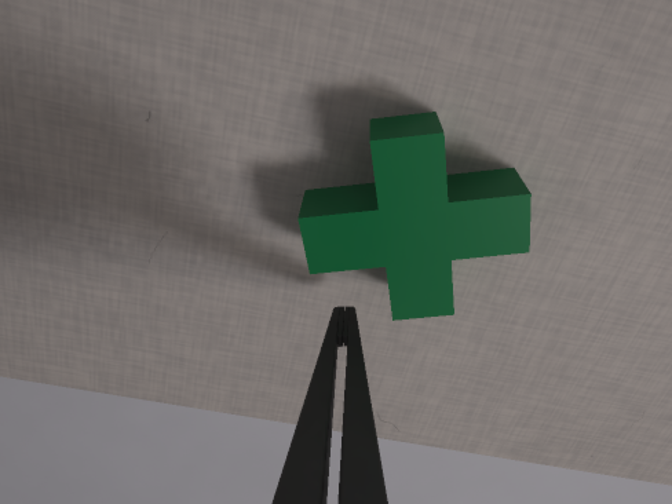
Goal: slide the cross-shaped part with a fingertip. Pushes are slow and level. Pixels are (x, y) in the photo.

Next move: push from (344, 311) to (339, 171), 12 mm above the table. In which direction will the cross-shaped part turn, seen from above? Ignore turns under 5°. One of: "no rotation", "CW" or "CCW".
CW
